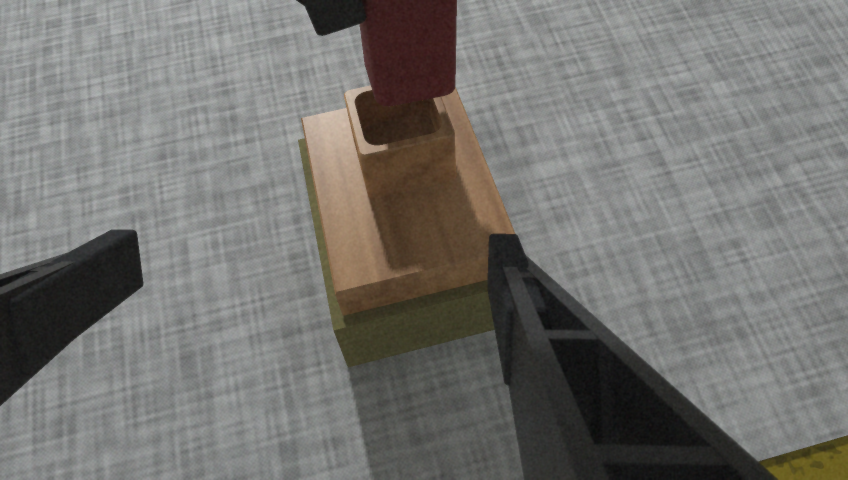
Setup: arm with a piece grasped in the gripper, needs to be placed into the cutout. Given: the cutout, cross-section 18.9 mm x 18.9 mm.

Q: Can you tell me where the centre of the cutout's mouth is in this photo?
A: [397, 111]
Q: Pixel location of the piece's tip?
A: [409, 76]
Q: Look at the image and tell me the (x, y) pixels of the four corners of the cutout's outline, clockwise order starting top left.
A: [352, 94], [425, 78], [445, 130], [366, 148]
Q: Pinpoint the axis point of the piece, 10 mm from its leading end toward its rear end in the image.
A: [407, 40]
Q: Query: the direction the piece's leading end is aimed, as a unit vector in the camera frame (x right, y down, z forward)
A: [0.03, 0.57, 0.82]
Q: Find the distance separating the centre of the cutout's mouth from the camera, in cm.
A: 16.0 cm
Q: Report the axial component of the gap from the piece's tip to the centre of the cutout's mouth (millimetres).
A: 9.4 mm
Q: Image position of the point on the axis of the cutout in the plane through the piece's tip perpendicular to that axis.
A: [393, 82]
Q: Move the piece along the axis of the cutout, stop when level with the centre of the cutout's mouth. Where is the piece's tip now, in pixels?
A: [412, 105]
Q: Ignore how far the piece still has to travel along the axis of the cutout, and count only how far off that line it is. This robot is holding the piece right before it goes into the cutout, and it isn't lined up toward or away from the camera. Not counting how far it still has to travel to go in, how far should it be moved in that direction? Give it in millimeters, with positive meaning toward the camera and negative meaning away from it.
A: +1.4 mm
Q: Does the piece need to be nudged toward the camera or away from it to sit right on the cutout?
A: Toward it
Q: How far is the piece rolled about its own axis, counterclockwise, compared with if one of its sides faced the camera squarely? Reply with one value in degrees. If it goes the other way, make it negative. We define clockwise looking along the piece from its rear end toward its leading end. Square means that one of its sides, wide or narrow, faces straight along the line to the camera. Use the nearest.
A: 11
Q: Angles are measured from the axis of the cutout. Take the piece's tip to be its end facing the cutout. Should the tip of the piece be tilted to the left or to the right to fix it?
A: The tip should be tilted to the right.
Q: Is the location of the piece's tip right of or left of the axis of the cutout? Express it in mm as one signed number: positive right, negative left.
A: 3.8
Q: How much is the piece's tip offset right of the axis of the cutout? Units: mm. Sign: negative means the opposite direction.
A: 3.8
